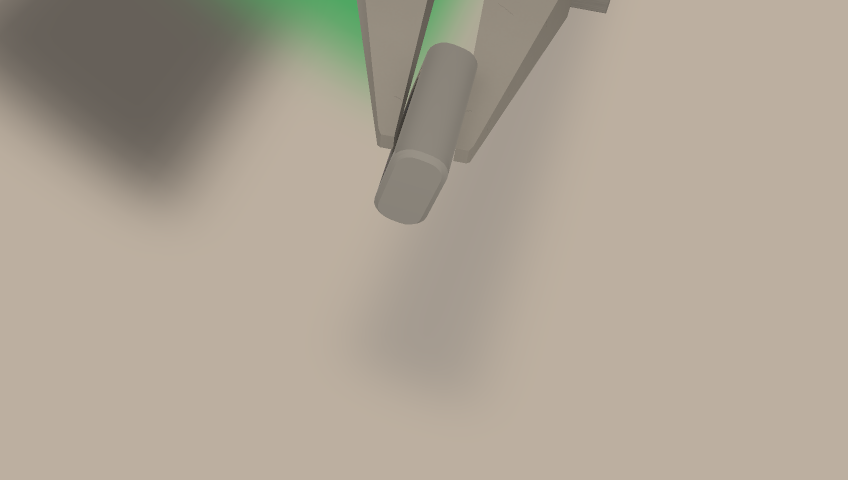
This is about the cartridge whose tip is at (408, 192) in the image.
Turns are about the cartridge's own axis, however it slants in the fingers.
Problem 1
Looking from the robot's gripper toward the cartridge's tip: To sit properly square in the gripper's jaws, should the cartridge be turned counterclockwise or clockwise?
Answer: clockwise
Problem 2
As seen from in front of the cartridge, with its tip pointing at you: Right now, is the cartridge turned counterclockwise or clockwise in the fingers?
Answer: clockwise
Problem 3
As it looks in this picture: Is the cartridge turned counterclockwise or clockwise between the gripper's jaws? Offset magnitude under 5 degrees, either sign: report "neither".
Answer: clockwise
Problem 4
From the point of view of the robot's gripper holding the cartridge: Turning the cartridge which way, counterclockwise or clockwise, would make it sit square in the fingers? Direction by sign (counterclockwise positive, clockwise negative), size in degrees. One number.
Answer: -12
